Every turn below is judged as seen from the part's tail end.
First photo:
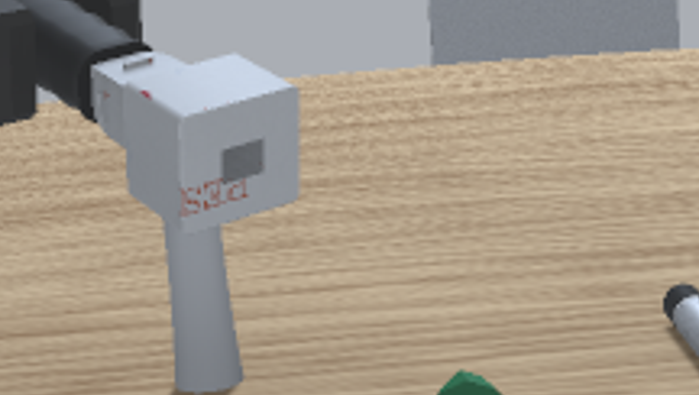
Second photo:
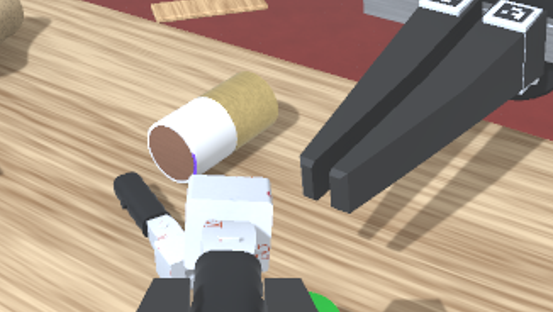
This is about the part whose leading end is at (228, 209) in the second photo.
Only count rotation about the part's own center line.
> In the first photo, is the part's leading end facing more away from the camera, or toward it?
toward
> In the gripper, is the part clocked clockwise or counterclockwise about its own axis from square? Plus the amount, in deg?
clockwise, 3 degrees
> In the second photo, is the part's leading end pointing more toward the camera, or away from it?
away
